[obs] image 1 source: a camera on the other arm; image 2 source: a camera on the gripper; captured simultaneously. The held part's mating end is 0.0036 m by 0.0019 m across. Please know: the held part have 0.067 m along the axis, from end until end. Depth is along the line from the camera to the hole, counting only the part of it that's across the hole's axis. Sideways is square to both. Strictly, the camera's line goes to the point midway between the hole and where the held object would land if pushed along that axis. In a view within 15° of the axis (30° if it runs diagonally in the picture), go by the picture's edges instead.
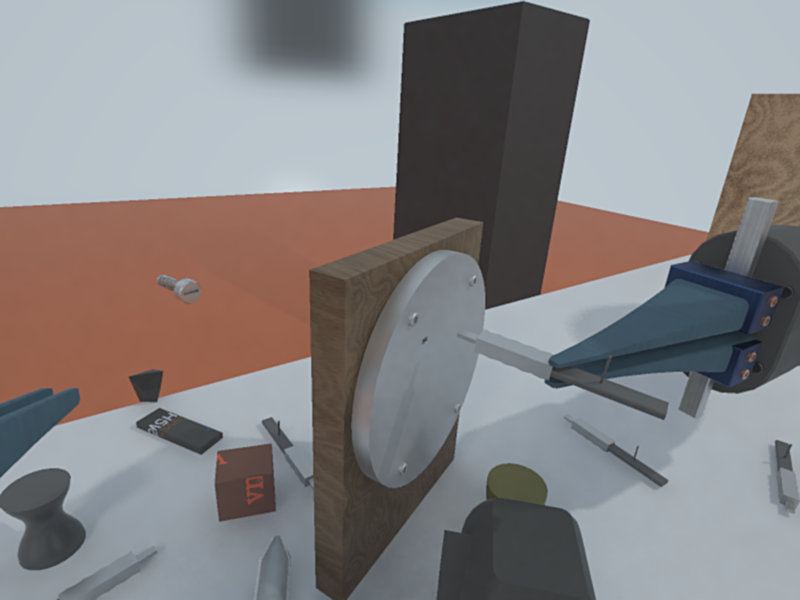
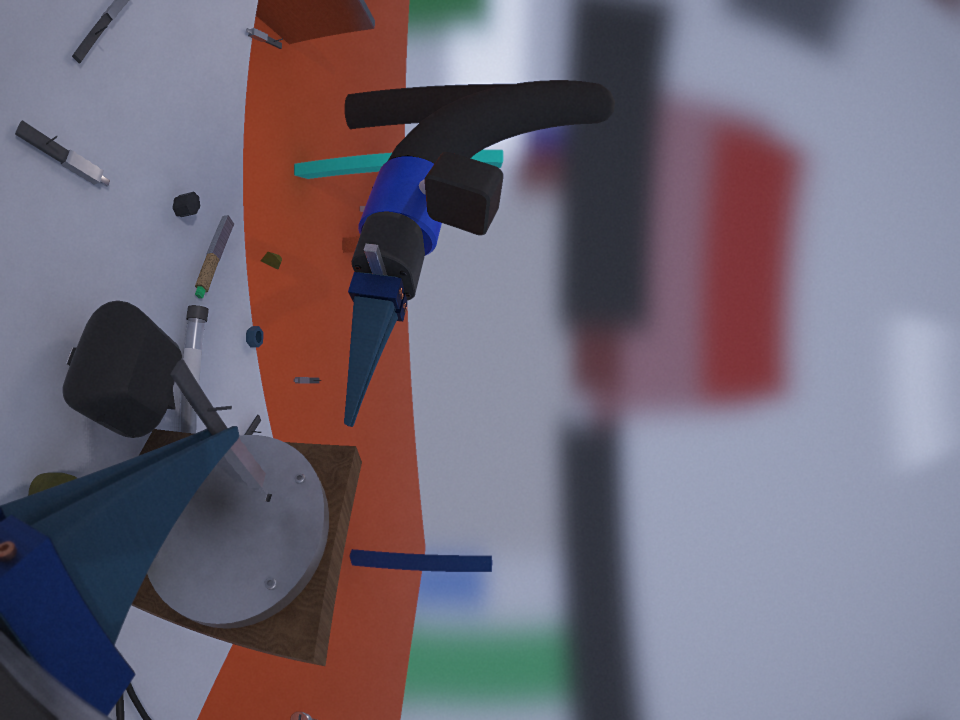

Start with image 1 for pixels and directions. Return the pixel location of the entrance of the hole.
(424, 340)
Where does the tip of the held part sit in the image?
(459, 332)
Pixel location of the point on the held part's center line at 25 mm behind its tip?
(526, 358)
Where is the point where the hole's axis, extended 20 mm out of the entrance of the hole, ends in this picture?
(475, 357)
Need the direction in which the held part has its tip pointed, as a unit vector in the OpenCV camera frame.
[-0.84, -0.31, 0.44]
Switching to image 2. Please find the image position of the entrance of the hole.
(268, 497)
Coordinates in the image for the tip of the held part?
(266, 491)
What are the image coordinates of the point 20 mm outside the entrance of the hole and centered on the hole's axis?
(249, 471)
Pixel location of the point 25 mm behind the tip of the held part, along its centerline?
(236, 454)
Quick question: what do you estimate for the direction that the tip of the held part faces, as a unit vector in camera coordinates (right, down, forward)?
[0.08, 0.76, 0.65]
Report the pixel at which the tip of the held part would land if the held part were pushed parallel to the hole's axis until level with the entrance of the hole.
(277, 505)
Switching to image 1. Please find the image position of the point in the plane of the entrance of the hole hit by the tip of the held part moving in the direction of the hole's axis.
(430, 324)
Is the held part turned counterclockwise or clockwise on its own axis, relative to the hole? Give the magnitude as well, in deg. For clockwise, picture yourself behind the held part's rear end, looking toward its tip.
Hard to tell from this view: somewhere between 2° clockwise and 29° counterclockwise. A closer look or another angle would help.
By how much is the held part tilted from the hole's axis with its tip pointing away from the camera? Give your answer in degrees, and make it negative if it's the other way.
-2
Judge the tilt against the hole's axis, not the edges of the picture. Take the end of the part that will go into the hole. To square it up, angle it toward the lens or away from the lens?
Away from the lens
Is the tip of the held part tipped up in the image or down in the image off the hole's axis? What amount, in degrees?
Up, 4°
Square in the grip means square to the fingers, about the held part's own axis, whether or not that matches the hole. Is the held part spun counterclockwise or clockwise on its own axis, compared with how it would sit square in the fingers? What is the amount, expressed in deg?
Hard to tell from this view: probably between 19° clockwise and 12° counterclockwise. A closer look or another angle would help.
